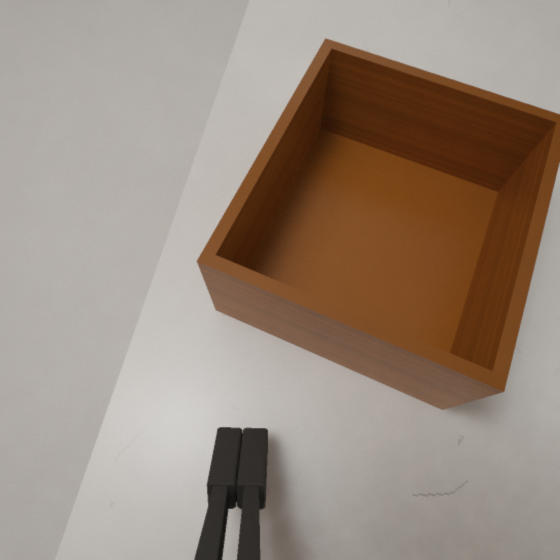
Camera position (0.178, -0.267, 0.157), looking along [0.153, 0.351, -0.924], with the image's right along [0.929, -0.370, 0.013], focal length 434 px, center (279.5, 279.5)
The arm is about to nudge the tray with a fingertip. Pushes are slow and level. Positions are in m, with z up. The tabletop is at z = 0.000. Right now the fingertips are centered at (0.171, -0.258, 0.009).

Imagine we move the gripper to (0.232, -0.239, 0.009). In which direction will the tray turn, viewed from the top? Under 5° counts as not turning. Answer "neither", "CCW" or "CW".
CCW
